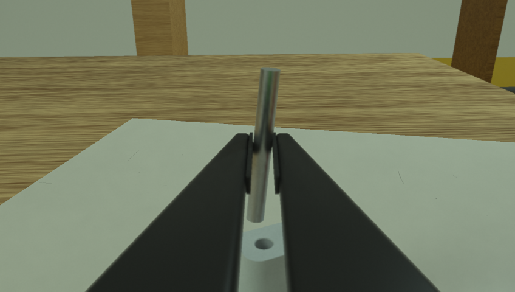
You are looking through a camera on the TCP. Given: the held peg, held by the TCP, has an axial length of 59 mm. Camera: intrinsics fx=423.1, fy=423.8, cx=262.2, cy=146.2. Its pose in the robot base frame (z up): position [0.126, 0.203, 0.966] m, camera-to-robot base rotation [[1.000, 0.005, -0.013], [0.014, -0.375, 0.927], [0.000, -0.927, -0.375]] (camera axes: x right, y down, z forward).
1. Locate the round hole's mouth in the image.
(263, 243)

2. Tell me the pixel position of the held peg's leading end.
(255, 218)

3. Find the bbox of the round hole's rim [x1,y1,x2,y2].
[254, 238, 273, 249]

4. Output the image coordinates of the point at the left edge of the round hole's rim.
(254, 243)

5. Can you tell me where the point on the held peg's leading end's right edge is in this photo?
(263, 219)

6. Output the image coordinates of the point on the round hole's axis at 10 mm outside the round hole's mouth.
(263, 222)

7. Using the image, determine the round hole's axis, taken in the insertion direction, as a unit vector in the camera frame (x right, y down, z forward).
[0.00, 0.93, 0.37]

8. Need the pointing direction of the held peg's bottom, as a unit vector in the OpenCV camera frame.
[-0.10, 0.94, 0.34]

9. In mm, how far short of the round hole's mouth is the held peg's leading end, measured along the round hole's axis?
11.0 mm

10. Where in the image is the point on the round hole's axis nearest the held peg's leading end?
(263, 220)

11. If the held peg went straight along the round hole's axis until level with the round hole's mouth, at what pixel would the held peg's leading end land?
(255, 241)

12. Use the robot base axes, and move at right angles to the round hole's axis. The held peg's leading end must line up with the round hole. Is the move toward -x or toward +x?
+x

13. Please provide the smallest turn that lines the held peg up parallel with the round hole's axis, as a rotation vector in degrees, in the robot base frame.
[2, -6, 0]

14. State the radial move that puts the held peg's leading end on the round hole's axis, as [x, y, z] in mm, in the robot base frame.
[3.5, -1.2, 0.0]

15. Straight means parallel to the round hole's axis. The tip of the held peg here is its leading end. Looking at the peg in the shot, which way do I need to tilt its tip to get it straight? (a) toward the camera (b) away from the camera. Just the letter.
b

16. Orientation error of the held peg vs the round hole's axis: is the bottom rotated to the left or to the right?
left

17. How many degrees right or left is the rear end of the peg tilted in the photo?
6° right.

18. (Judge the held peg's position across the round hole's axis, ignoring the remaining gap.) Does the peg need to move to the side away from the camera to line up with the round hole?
No

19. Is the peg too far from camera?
Yes
